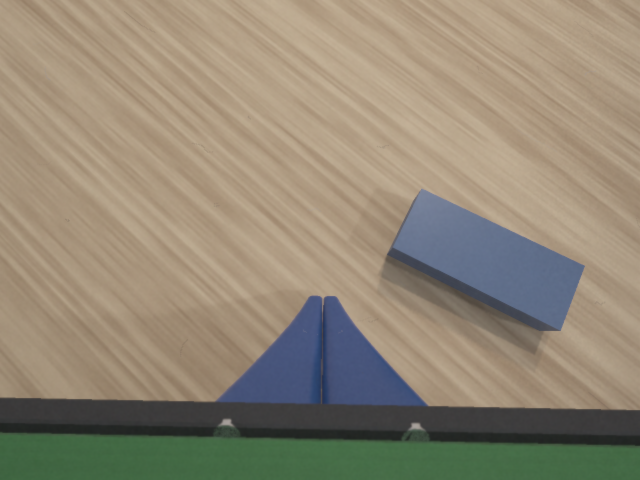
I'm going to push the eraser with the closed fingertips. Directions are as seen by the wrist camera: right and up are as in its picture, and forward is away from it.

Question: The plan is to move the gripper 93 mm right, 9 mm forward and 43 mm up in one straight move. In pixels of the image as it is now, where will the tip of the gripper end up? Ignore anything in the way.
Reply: (585, 182)

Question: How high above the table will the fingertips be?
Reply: 5 mm

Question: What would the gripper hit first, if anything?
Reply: The eraser
